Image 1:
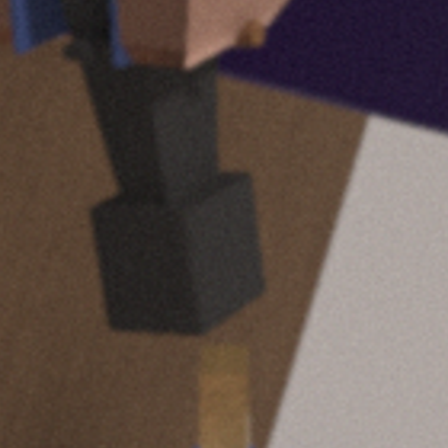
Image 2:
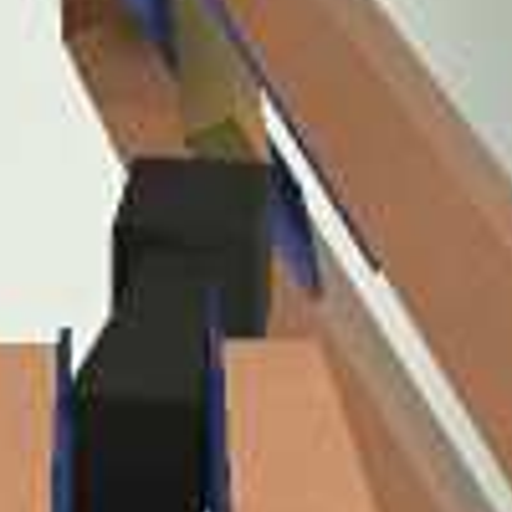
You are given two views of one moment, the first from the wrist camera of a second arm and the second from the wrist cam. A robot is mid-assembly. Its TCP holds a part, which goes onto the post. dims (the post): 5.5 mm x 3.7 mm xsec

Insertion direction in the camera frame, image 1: [0.00, 0.87, 0.49]
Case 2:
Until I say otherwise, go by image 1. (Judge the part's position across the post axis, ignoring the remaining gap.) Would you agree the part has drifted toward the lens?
Yes
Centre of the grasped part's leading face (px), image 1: (188, 312)
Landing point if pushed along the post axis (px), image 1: (189, 367)
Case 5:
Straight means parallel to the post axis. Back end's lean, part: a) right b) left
b
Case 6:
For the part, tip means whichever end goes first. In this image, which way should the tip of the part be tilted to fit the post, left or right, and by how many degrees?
Left, 8 degrees
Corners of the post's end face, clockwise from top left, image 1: (202, 345), (248, 345), (247, 374), (200, 373)
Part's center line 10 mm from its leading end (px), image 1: (170, 187)
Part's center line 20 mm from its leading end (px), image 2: (161, 394)
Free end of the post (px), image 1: (224, 359)
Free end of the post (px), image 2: (228, 161)
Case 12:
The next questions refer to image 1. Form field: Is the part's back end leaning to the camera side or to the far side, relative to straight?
The back end leans 5° to the far side.
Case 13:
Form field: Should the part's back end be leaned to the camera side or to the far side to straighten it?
The back end should be leaned 5° to the camera side.
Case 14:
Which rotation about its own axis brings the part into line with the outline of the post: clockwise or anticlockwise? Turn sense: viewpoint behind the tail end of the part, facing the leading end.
Anticlockwise
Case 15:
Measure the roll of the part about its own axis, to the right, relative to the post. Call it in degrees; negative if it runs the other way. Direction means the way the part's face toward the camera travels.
-27
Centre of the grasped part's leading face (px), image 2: (202, 233)
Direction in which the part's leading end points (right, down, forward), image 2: [0.15, -0.51, 0.85]
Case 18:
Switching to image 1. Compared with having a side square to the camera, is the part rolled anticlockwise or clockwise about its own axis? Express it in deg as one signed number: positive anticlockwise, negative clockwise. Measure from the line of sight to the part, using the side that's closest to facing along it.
-32
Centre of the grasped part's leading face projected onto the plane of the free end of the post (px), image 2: (199, 198)
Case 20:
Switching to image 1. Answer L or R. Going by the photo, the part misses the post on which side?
L
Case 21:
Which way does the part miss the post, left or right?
left
